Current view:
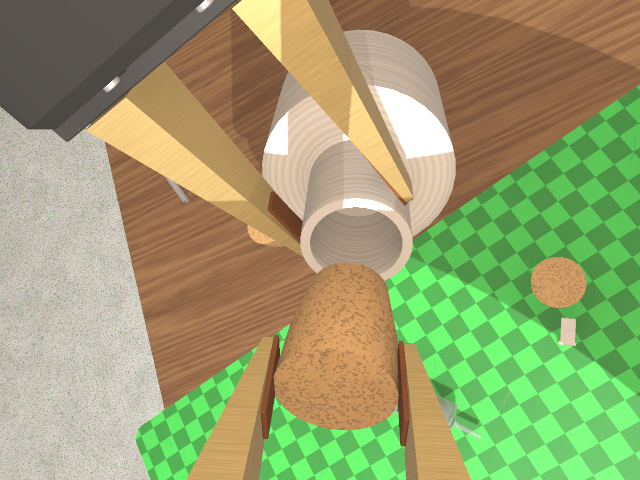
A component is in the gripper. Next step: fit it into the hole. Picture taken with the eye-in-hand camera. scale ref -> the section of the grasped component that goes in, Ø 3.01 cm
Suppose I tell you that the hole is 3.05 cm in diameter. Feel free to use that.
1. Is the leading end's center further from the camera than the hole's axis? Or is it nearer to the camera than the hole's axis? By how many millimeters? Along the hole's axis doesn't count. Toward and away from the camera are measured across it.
Further, 2 mm
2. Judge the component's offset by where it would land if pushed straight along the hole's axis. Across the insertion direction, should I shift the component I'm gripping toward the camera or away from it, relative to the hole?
I should shift it toward the camera.
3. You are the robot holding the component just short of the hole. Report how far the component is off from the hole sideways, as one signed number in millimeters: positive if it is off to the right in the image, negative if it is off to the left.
-2 mm
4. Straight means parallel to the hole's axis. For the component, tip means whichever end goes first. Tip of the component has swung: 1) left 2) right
2
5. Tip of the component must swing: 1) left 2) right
1
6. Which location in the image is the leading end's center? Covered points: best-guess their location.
(349, 291)
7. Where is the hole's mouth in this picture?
(356, 245)
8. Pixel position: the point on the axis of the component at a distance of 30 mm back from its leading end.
(338, 369)
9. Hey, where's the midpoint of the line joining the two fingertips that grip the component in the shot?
(338, 350)
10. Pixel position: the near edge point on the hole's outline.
(357, 207)
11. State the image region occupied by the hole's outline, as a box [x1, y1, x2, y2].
[310, 207, 402, 279]
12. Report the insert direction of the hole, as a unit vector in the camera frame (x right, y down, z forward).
[0.06, -0.62, 0.78]
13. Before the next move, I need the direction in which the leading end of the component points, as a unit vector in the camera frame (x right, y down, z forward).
[0.14, -0.61, 0.78]
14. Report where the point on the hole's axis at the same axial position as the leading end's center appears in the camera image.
(355, 287)
